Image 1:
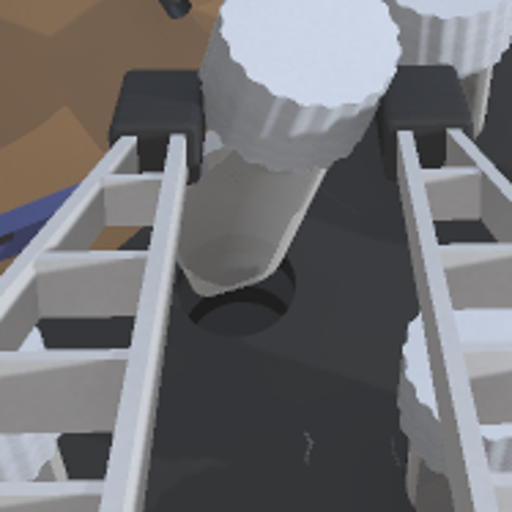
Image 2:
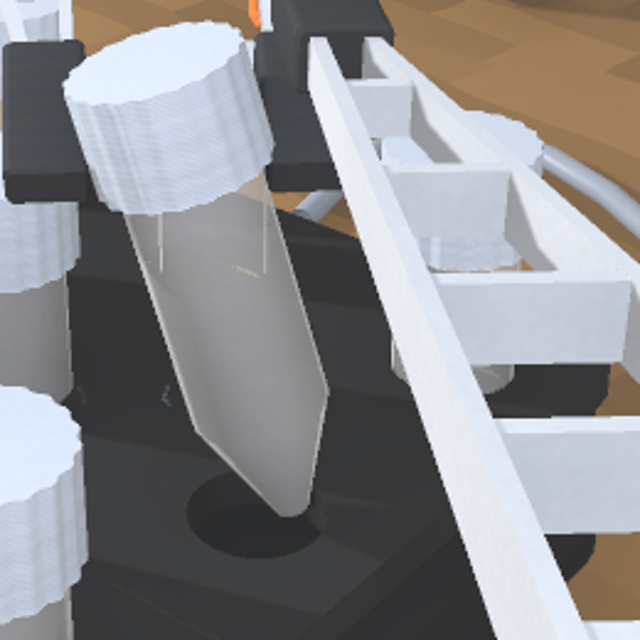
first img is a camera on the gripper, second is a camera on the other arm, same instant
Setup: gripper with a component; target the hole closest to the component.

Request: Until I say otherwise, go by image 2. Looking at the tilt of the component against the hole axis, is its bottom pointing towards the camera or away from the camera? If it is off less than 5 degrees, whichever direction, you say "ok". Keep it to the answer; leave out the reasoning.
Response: ok
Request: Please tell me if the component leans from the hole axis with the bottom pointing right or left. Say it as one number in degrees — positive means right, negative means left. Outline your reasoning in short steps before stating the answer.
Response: Bottom at x=291, y=505
50 mm back along its center line: x=181, y=153
If it were straight, that would be at x=292, y=144
The difference has a component of 111.2 px left
At about 8.81 px/mm, that's 111.2 / 8.81 = 12.6 mm
Its rear end leans asin(12.6 / 50) = 15° that way, so its bottom points right
Answer: 15
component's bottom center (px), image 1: x=205, y=283
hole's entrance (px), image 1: x=236, y=284
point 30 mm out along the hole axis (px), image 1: x=226, y=167
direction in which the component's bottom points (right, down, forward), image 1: [-0.25, 0.54, 0.80]
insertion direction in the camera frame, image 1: [0.00, 0.59, 0.81]
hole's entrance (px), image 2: x=256, y=512
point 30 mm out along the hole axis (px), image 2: x=254, y=304
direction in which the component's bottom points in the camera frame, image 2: [0.30, 0.90, 0.33]
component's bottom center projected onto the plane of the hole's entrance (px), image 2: x=291, y=510
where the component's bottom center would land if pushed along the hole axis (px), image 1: x=205, y=285
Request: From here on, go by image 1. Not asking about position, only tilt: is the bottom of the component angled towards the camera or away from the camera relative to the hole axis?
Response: away
